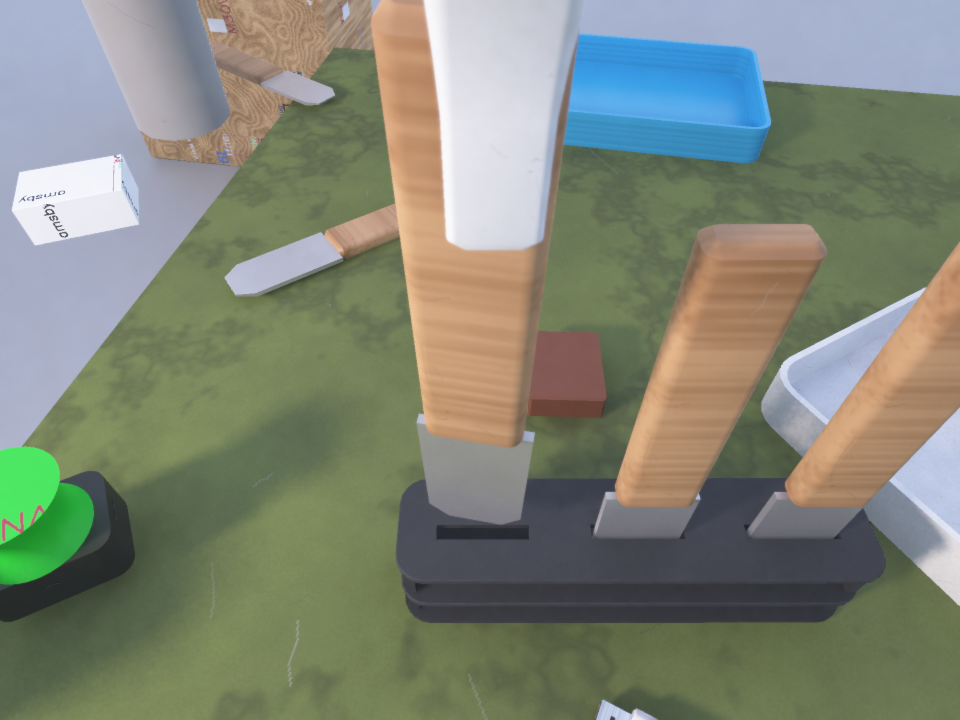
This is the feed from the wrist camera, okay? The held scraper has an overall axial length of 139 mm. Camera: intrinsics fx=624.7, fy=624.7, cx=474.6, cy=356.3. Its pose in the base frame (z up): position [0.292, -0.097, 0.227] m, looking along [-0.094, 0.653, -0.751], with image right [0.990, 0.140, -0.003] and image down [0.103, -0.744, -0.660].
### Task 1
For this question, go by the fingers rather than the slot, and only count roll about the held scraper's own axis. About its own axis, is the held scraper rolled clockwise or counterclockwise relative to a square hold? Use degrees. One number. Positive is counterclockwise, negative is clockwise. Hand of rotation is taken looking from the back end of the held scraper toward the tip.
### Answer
-11
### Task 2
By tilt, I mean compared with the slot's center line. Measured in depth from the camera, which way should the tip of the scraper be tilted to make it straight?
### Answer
Toward the camera
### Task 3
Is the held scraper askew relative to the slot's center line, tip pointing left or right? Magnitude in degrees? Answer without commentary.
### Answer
0°
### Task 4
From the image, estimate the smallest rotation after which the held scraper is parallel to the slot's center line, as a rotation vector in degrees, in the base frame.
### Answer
[-7, -1, 0]
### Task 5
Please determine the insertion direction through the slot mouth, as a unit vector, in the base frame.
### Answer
[0.00, 0.00, -1.00]
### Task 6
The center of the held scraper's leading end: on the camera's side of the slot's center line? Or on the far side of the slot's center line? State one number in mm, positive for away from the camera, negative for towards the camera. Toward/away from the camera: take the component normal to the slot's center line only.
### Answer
-0.6
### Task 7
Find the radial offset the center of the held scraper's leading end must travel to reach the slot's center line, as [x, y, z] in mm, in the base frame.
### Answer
[2.1, 0.9, 0.0]
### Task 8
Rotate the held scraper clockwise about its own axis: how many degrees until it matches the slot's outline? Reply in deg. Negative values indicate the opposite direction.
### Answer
-11
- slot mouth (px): (482, 532)
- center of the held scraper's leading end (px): (475, 518)
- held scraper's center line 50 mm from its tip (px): (475, 433)
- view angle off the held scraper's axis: 20°
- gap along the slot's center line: 9.8 mm
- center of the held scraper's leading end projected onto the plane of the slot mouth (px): (475, 533)
